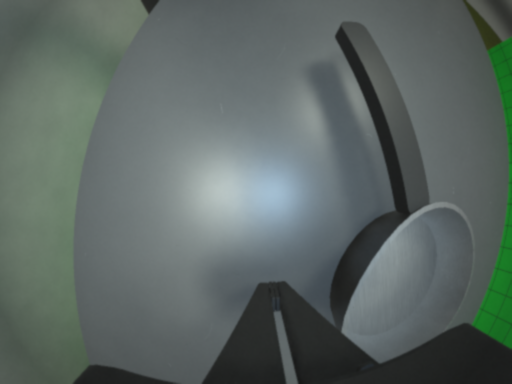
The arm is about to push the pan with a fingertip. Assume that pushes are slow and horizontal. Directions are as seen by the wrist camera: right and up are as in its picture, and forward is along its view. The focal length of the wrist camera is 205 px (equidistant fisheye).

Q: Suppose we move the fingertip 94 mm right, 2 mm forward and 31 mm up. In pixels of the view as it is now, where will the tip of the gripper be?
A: (396, 234)

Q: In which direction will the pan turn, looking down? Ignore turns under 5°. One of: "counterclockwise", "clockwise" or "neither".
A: clockwise
